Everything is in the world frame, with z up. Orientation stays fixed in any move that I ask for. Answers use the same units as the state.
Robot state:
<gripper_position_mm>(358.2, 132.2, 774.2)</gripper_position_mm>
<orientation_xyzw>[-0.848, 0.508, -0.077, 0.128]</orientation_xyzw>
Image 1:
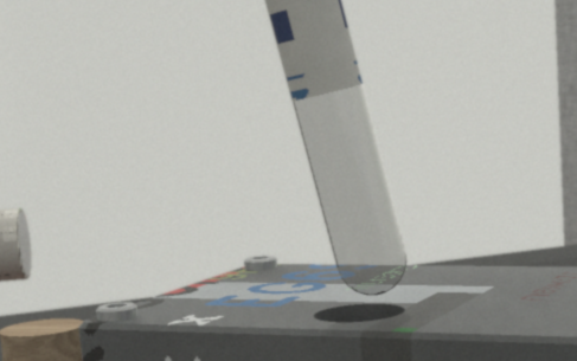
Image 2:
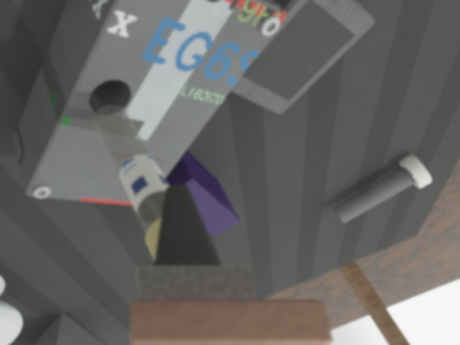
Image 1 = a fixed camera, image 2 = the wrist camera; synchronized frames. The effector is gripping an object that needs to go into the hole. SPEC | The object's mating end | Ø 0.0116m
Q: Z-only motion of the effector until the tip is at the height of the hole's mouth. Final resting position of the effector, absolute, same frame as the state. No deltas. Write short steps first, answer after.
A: Now at (358.2, 132.2, 774.2)
Move by (0.0, 0.0, -3.5)
x: 358.2 + 0.0 = 358.2
y: 132.2 + 0.0 = 132.2
z: 774.2 - 3.5 = 770.7
Answer: (358.2, 132.2, 770.7)
